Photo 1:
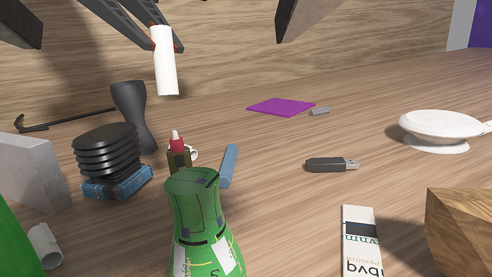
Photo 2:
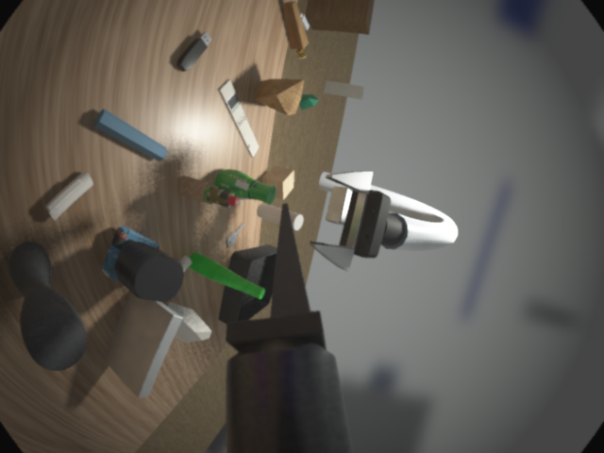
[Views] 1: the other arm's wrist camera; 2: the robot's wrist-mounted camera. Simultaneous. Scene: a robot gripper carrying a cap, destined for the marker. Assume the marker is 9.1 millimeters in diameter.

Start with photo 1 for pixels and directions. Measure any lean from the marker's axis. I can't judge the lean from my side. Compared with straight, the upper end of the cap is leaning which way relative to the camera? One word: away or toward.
away

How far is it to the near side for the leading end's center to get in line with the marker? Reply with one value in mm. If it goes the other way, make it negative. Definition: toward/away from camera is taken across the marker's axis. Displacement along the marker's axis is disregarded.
2

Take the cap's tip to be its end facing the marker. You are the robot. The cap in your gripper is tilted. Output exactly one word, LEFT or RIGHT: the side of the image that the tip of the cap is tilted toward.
LEFT

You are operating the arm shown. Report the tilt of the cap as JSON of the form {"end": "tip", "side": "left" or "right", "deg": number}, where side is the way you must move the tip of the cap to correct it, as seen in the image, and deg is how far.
{"end": "tip", "side": "right", "deg": 3.3}

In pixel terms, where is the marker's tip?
(174, 130)

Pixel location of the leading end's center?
(168, 95)

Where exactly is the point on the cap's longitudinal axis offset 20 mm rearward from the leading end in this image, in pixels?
(164, 61)

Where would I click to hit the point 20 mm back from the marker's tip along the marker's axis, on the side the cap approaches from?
(168, 99)

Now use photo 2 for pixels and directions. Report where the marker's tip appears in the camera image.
(241, 203)

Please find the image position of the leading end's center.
(261, 210)

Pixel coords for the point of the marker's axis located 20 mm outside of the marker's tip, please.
(260, 209)

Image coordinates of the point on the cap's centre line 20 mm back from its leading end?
(279, 216)

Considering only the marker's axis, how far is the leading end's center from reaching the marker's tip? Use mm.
22 mm

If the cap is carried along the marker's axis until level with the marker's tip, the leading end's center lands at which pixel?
(240, 203)

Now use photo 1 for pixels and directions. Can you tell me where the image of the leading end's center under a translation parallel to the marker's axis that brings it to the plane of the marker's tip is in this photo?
(174, 129)

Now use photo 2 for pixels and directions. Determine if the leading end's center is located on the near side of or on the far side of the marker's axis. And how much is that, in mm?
2 mm to the near side
